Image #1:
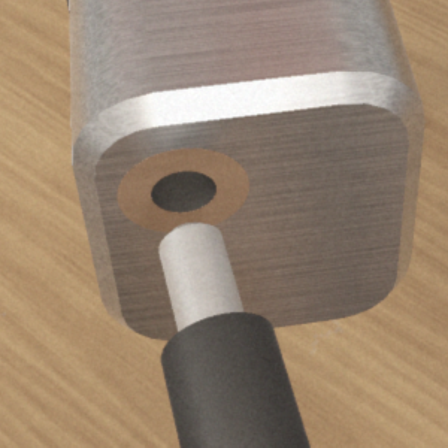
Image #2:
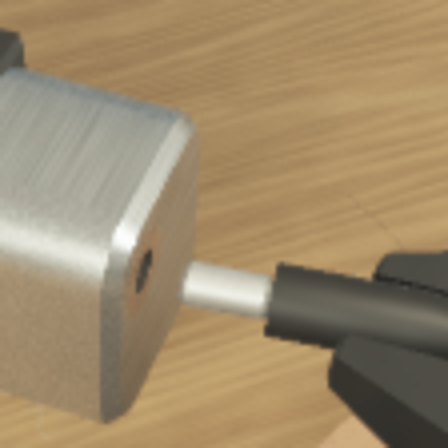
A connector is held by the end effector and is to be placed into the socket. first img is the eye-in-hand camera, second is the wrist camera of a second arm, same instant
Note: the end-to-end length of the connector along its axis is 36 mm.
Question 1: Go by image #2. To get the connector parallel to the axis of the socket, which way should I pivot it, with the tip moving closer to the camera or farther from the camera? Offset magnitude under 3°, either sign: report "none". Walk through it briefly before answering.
If it were straight, the connector would be seen about 78° from end-on
It's seen about 83° from end-on
Its tail end leans 83 - 78 = 5° farther from the camera, so its tip points closer to the camera
So: farther

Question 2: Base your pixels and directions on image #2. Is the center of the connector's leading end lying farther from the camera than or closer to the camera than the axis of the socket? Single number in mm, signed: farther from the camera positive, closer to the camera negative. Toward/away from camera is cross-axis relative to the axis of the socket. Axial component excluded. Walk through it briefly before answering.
Image #2: tip at (182, 281), socket at (143, 271)
Image #1: tip at (188, 236), socket at (183, 191)
Let g be the gap along the axis, d the offset away from image #2's camera, and s the offset downward in image #2
s ≈ -0.1 mm
In image #2 it looks 4.8 mm out along the axis: 0.97 g + 0.22 d = 4.8
In image #1 it looks 0.0 mm across the axis (right is positive): 0.64 d - 0.77 s = 0.0
Solving: g = 5.0 mm, d = -0.1 mm
So: -0.1
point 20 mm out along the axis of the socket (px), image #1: (205, 397)
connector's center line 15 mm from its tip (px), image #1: (230, 391)
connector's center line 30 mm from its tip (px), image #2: (429, 330)
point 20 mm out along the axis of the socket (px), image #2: (301, 317)
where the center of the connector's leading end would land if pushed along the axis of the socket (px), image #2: (143, 270)
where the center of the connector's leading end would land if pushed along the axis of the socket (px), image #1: (183, 191)

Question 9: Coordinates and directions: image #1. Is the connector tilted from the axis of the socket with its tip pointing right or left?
left

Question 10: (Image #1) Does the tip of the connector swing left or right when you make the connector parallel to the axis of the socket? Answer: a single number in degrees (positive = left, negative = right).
-7
